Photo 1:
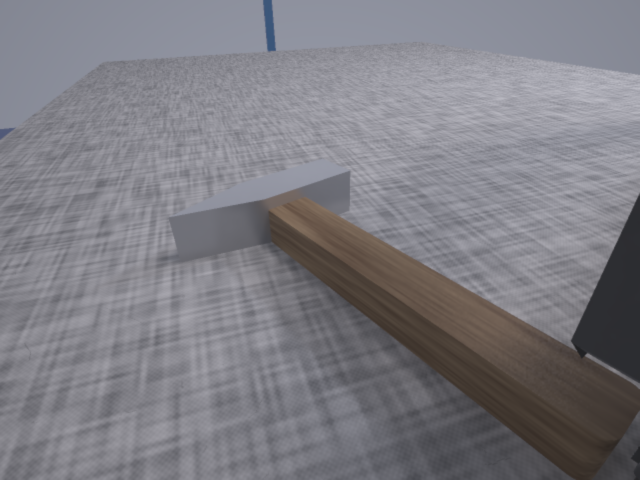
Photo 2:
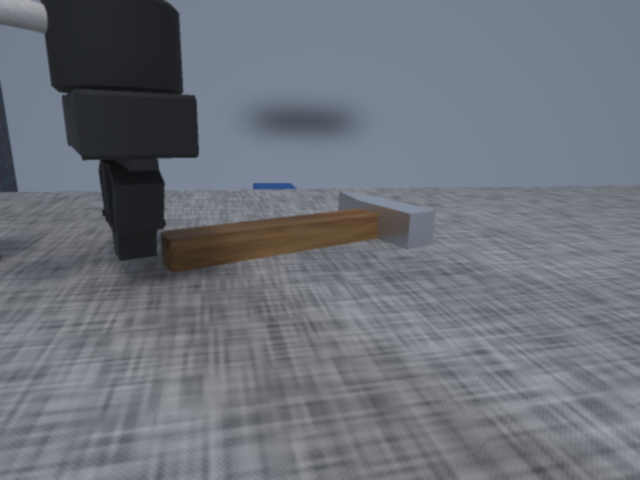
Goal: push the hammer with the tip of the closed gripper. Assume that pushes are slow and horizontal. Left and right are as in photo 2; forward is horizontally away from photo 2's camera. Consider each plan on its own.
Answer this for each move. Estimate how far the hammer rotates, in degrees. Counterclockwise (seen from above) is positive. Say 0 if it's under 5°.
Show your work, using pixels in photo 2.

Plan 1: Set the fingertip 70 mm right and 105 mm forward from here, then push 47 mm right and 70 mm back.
Center of mass: (375, 219)
Path: (263, 220) to (316, 243)
Looking along the push, its line passes 83 mm right of the center of mass.
Pushing on the right turns it counterclockwise.
Answer: 39

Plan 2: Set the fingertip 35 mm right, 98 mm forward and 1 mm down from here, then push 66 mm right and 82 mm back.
Center of mass: (375, 219)
Path: (223, 222) to (293, 251)
Looking along the push, its line passes 110 mm right of the center of mass.
Pushing on the right turns it counterclockwise.
Answer: 36
